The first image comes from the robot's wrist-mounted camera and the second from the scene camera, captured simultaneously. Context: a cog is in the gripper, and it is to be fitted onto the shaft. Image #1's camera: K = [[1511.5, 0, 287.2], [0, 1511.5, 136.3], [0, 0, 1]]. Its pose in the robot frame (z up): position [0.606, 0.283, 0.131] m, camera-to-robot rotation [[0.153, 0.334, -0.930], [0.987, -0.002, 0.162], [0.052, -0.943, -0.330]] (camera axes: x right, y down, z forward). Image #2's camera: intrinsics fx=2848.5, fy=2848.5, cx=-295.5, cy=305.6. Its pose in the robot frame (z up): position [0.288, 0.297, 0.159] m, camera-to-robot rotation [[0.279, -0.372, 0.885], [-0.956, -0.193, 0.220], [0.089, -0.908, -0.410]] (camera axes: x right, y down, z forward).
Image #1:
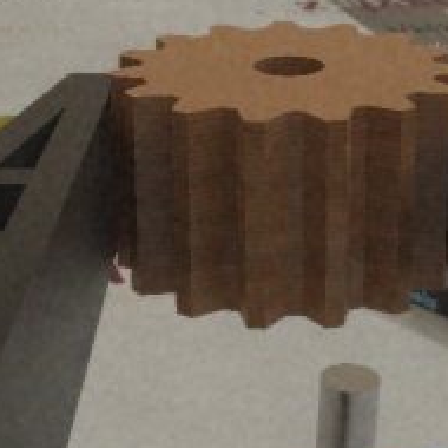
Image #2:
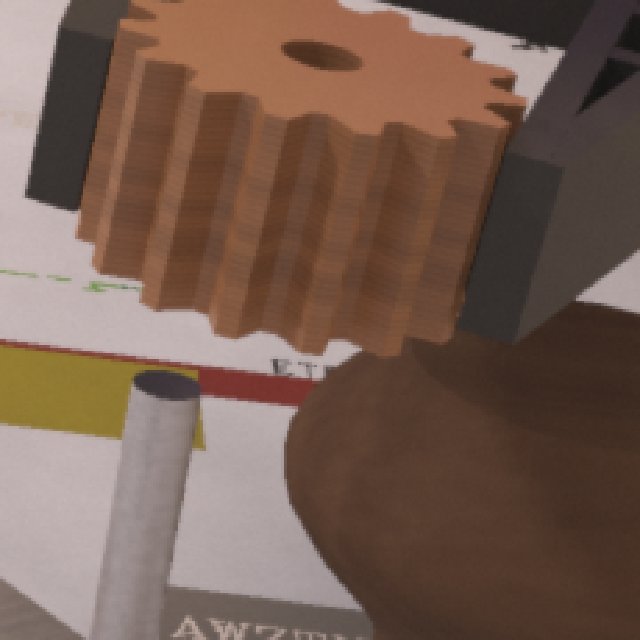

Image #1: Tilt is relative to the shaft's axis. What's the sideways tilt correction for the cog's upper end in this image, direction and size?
Right, 3.0°
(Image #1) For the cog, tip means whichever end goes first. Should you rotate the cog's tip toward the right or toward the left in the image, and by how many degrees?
Toward the left, 3.0°
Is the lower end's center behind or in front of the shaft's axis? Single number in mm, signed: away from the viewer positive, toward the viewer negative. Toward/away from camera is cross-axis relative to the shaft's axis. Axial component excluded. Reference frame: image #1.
0
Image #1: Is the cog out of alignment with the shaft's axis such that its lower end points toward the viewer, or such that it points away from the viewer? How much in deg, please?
toward, 0.2°
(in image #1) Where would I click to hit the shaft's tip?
(350, 377)
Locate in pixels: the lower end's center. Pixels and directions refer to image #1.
(288, 254)
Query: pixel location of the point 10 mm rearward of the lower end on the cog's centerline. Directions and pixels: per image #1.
(288, 144)
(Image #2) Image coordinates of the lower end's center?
(270, 265)
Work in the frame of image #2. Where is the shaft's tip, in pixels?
(167, 385)
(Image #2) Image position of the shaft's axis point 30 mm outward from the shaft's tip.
(231, 15)
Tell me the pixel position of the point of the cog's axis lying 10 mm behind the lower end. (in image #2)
(300, 142)
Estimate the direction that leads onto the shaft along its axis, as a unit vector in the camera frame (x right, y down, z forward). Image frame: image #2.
[-0.09, 0.91, 0.41]
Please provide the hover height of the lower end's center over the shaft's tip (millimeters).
12 mm
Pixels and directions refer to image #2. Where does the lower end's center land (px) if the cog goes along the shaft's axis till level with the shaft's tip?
(244, 405)
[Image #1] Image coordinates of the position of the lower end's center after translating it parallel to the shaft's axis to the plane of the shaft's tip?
(281, 374)
